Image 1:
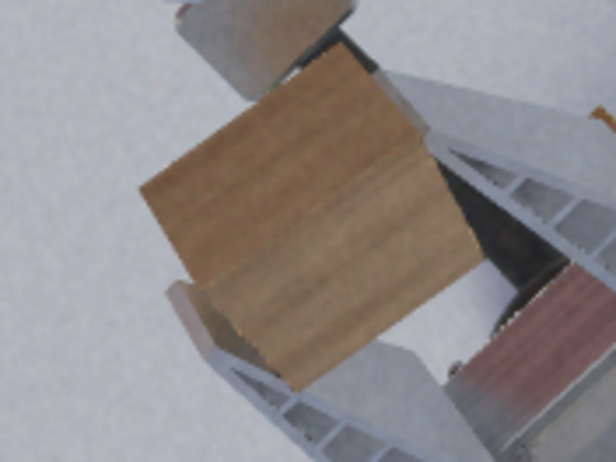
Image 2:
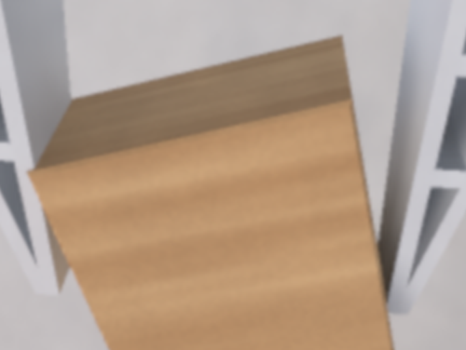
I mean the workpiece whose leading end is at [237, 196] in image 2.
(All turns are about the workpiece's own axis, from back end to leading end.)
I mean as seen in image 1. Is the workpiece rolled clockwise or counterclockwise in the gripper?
Clockwise

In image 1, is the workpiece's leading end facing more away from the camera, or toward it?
Toward

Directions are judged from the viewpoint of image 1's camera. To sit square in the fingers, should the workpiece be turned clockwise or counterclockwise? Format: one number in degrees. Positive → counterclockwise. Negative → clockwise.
+16

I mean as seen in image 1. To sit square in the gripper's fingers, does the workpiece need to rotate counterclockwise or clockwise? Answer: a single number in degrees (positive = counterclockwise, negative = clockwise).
+16

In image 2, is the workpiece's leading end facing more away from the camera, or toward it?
Away

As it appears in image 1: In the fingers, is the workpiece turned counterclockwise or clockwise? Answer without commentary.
Clockwise
